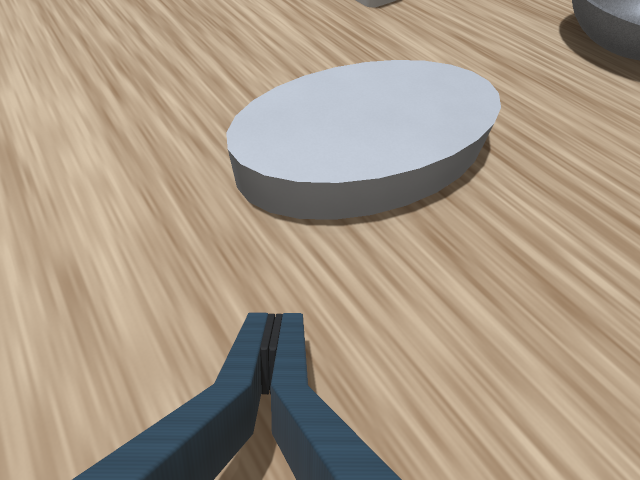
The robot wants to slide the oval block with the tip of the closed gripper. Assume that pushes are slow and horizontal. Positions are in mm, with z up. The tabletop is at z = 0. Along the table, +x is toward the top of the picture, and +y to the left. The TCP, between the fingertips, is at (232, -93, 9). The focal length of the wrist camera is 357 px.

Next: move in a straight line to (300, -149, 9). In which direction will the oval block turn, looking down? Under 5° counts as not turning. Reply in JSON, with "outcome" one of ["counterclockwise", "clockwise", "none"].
{"outcome": "counterclockwise"}
